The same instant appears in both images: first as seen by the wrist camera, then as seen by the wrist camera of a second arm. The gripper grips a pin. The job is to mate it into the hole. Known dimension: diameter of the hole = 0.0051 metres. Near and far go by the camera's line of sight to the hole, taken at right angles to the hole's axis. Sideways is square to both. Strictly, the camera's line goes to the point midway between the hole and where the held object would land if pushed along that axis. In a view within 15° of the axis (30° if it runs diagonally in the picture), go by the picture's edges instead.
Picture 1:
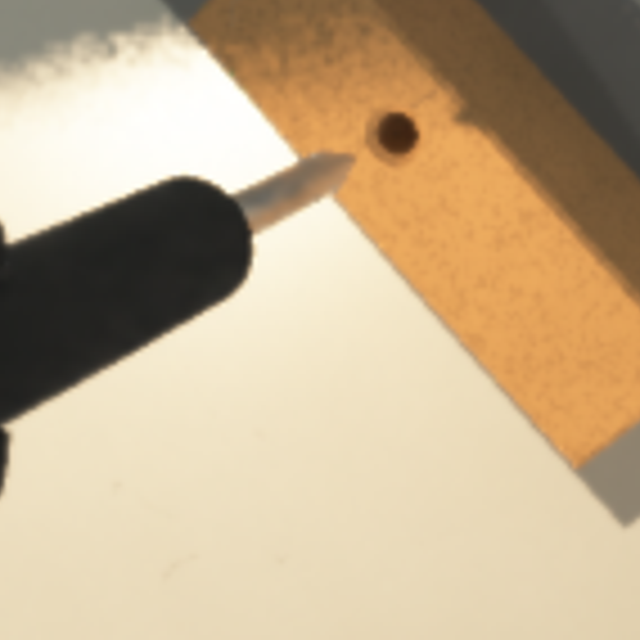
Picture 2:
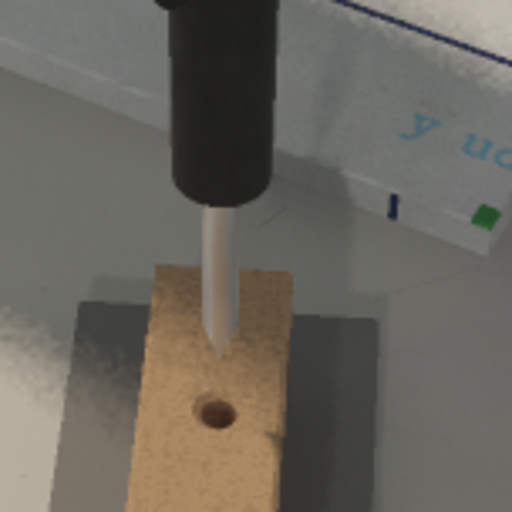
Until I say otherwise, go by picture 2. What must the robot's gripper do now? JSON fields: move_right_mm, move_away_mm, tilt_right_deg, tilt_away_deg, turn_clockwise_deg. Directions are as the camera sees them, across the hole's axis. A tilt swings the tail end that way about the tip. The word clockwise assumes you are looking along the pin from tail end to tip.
{"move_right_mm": -0.1, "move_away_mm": 0.2, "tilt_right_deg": 0, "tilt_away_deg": 0, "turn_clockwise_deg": 0}
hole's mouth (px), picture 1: [393, 135]
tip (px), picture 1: [352, 158]
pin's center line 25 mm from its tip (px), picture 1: [241, 215]
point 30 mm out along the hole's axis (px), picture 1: [272, 198]
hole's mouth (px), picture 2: [218, 409]
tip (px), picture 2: [220, 355]
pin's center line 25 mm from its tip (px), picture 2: [221, 224]
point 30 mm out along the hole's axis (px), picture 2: [220, 260]
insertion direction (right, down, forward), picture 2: [-0.03, 0.56, 0.83]
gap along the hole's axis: 12 mm
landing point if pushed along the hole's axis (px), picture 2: [219, 410]
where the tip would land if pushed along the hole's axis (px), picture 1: [395, 135]
